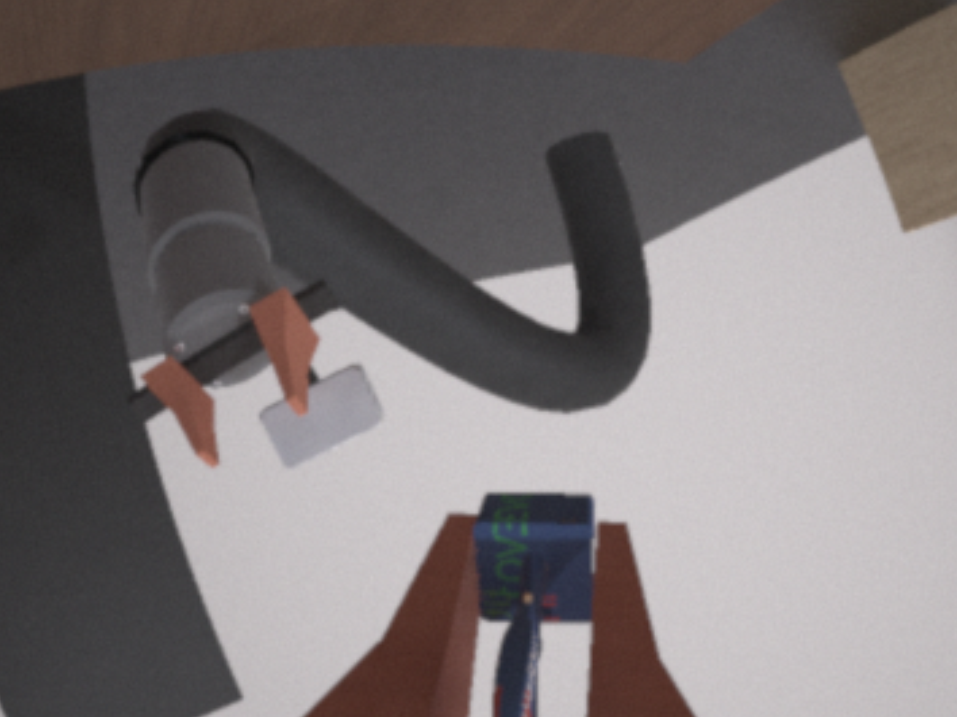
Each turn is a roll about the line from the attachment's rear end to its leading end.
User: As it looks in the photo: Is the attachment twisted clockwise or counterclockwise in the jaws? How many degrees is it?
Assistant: counterclockwise, 2 degrees
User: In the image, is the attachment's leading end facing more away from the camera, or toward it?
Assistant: away
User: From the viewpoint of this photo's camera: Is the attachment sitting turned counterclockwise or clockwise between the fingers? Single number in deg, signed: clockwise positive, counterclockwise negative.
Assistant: -2
